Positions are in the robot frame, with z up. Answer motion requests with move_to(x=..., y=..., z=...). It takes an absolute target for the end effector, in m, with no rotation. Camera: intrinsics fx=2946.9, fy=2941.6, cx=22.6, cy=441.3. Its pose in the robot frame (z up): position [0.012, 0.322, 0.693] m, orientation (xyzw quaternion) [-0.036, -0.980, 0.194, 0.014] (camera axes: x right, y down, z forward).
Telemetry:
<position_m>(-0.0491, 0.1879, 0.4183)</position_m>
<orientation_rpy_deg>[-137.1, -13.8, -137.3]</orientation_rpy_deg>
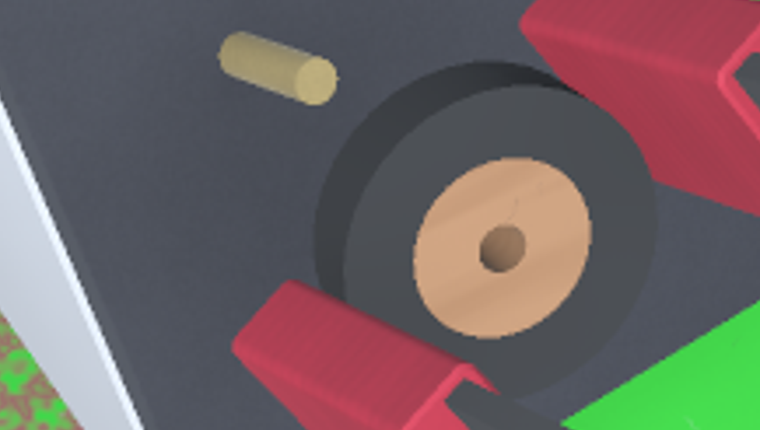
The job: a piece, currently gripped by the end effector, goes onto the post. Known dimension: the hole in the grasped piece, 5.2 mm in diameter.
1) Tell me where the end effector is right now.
(-0.0491, 0.1879, 0.4183)
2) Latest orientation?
[-137.1, -13.8, -137.3]
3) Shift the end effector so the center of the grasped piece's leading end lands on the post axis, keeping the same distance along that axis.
move_to(x=-0.0344, y=0.1792, z=0.4327)
